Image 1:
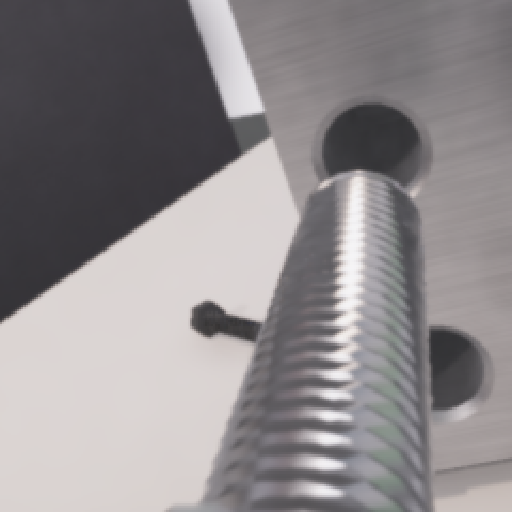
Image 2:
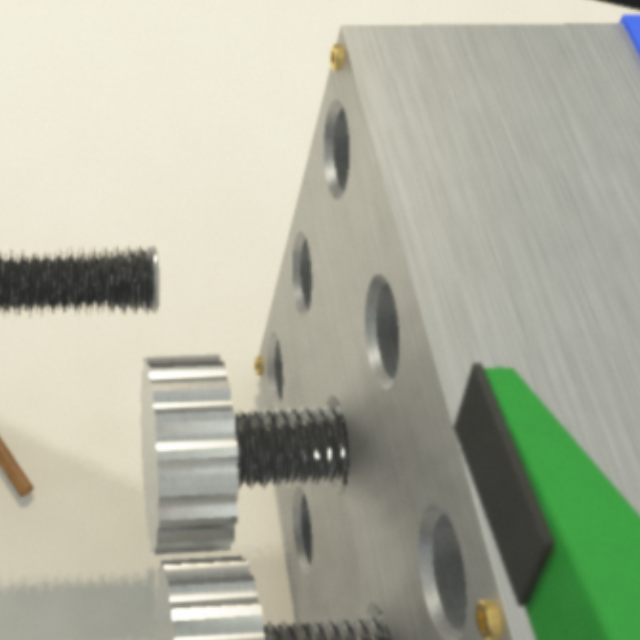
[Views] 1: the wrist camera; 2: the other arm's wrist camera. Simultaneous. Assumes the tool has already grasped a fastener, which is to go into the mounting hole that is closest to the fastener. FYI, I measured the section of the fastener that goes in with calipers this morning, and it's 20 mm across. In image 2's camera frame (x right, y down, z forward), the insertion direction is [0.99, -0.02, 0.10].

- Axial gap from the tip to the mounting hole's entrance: 41.2 mm
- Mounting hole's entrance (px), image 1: x=371, y=155
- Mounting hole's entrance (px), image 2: x=301, y=274

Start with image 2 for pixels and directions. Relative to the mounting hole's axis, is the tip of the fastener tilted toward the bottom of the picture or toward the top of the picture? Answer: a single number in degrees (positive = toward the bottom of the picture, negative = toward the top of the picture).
0

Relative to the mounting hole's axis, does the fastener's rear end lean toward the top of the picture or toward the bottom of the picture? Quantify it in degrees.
0°
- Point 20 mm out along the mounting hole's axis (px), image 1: x=367, y=185
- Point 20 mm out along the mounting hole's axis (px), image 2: x=231, y=276
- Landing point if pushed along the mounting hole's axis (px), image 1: x=371, y=155
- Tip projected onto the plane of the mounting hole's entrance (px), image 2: x=301, y=274
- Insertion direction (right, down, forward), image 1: [0.14, -0.33, 0.93]
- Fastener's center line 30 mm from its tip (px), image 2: x=48, y=282
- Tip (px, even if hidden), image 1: x=360, y=227
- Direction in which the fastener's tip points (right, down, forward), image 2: [0.99, -0.02, 0.10]
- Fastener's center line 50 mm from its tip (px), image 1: x=334, y=399
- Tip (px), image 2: x=156, y=279
